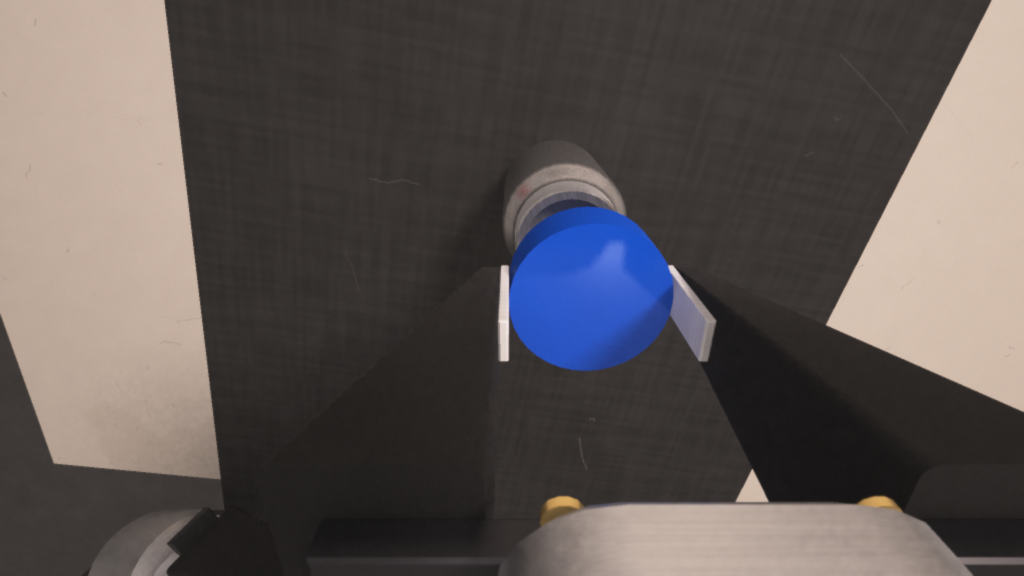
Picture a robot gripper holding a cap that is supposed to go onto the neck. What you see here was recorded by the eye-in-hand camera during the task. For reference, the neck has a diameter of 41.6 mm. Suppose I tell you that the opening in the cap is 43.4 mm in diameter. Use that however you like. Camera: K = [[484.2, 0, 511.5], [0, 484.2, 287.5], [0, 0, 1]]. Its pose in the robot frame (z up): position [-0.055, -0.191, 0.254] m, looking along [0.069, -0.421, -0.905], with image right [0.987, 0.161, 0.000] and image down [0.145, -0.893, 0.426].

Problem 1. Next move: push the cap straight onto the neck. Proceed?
Yes. It's lined up and straight, so push it straight on.
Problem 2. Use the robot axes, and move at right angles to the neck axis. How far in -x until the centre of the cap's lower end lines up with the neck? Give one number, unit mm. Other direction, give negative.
0.5
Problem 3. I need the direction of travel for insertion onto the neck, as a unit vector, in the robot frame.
[0.00, 0.00, -1.00]
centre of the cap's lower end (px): [583, 278]
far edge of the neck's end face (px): [584, 288]
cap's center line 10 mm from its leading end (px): [587, 292]
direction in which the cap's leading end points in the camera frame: [0.00, -0.43, 0.91]
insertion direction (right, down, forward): [0.00, -0.43, 0.90]
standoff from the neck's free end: 32.9 mm
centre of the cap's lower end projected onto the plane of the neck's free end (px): [571, 243]
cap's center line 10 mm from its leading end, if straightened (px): [587, 292]
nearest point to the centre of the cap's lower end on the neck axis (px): [581, 279]
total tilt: 0 degrees
